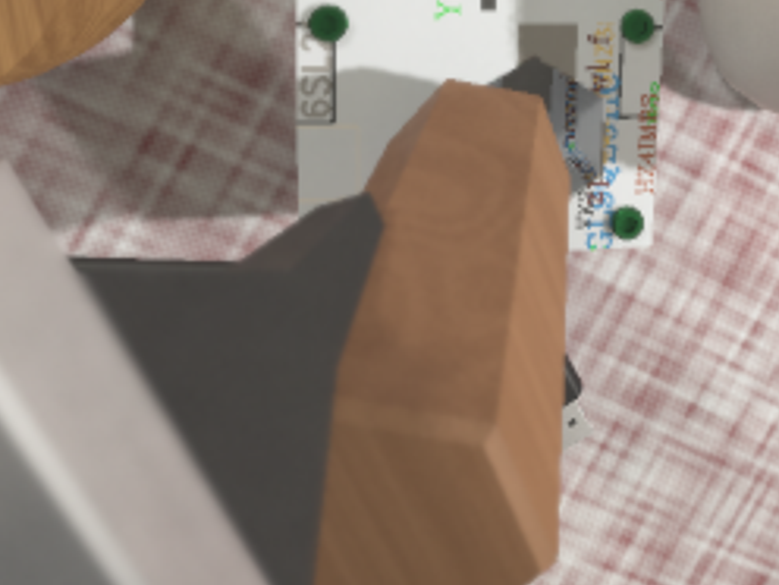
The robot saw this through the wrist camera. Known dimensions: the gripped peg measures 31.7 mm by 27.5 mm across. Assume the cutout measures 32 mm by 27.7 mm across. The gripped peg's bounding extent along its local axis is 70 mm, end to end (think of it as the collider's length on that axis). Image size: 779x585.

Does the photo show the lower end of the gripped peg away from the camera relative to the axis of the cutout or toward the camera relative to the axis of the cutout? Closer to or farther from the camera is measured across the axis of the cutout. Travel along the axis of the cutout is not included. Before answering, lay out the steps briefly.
Leading end at (481, 155), cutout at (532, 140)
Gap along the axis ≈ 10.5 mm
Pushed straight in, it lands at (476, 138)
Its miss has a component of 22.7 px toward the camera
Scale that way ≈ 5.06 px/mm
Offset = 22.7 / 5.06 = 4.5 mm
=> Toward

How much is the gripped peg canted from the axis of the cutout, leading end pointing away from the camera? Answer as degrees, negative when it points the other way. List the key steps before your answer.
Leading end at (481, 155)
50 mm back along its center line: (421, 372)
If it were straight, that would be at (518, 299)
The difference has a component of 35.9 px away from the camera
At about 8.35 px/mm, that's 35.9 / 8.35 = 4.3 mm
Its tail end leans asin(4.3 / 50) = 5° that way, so its leading end points toward the camera
=> -5

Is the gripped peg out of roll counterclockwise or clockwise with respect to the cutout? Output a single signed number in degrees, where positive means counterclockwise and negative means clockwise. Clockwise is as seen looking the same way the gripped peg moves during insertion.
21

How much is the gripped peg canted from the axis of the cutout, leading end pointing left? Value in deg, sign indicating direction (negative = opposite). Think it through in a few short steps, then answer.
Leading end at (481, 155)
50 mm back along its center line: (421, 372)
If it were straight, that would be at (518, 299)
The difference has a component of 119.3 px left
At about 9.46 px/mm, that's 119.3 / 9.46 = 12.6 mm
Its tail end leans asin(12.6 / 50) = 15° that way, so its leading end points right
=> -15

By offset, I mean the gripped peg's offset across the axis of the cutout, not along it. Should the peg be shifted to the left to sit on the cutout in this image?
No

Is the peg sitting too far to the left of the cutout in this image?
Yes

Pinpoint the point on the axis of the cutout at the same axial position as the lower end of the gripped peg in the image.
(540, 157)
